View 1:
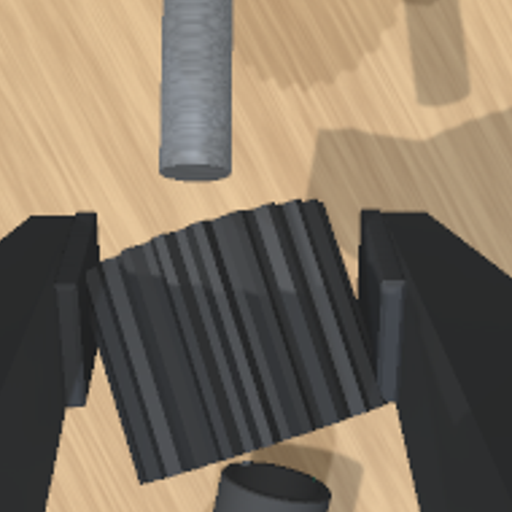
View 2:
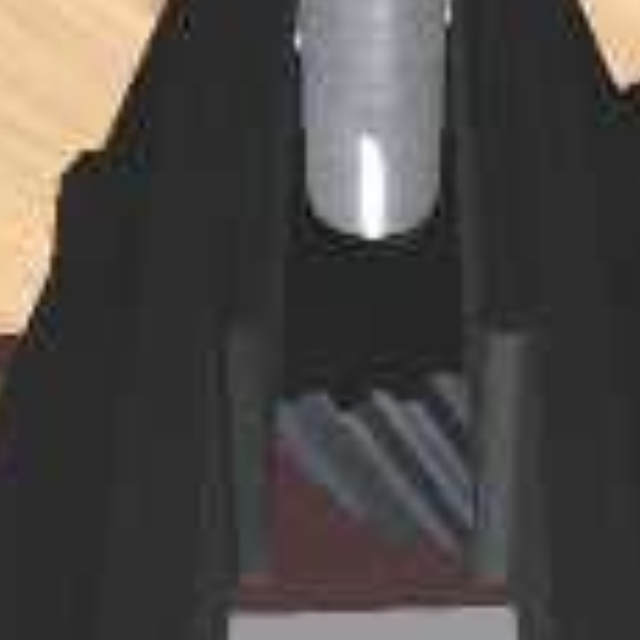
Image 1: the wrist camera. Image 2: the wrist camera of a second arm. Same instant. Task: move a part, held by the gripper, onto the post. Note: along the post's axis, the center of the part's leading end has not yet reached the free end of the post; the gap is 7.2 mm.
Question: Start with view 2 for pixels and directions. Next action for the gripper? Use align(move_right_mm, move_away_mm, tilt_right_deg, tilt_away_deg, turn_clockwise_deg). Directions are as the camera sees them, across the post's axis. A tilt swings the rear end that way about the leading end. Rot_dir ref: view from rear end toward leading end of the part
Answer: align(-0.2, -3.6, -18, -5, 0)

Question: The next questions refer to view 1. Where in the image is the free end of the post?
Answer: (195, 173)

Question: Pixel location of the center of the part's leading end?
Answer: (201, 244)

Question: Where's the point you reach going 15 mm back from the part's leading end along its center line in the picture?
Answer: (243, 372)

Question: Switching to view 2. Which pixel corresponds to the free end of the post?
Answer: (372, 182)

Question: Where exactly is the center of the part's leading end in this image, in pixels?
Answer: (376, 204)

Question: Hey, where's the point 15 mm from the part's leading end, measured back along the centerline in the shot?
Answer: (443, 310)

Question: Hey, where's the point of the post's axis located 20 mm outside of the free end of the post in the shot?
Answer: (372, 357)

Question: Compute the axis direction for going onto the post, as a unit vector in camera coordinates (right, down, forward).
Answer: [0.00, -0.69, -0.72]

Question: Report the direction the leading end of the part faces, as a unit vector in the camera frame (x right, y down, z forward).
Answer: [-0.31, -0.60, -0.74]

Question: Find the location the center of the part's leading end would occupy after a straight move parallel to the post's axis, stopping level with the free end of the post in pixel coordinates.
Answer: (376, 135)

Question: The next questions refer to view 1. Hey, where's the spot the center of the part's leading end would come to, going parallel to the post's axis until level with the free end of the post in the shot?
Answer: (202, 181)
